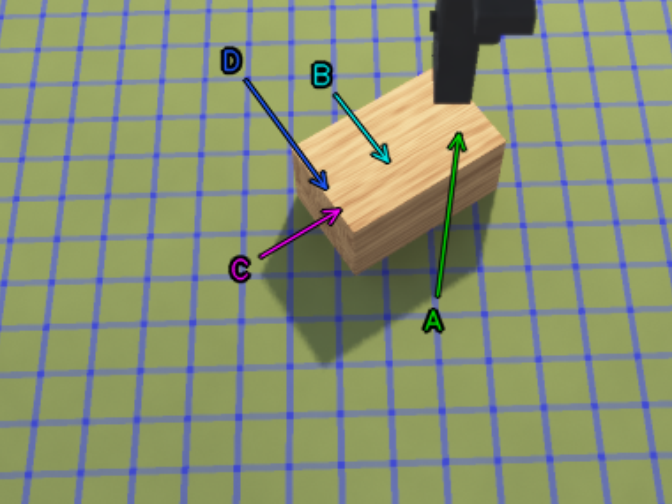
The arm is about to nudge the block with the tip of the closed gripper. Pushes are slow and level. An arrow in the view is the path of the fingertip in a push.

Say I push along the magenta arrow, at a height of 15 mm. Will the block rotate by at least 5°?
No
